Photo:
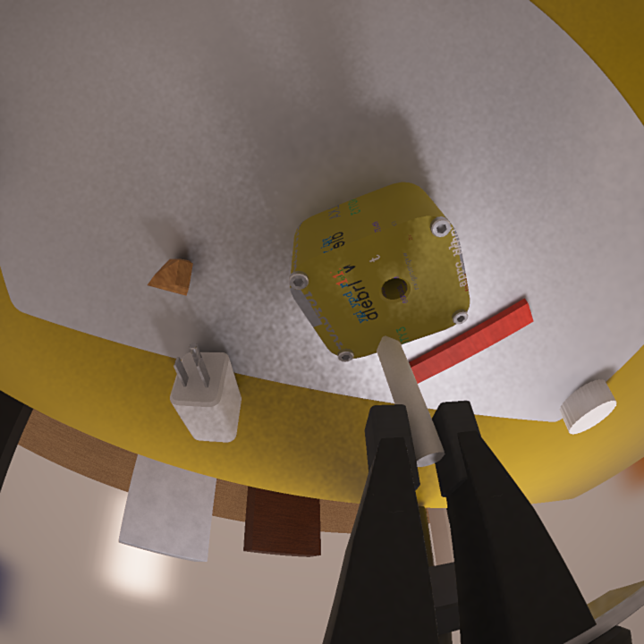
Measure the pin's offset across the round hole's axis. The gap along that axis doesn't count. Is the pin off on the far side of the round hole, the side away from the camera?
Yes

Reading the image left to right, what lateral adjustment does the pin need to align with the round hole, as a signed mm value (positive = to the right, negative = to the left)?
+8.2 mm

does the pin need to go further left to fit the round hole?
no

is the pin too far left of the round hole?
yes

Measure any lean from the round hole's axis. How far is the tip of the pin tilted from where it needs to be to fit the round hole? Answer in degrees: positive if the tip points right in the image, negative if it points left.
-7°
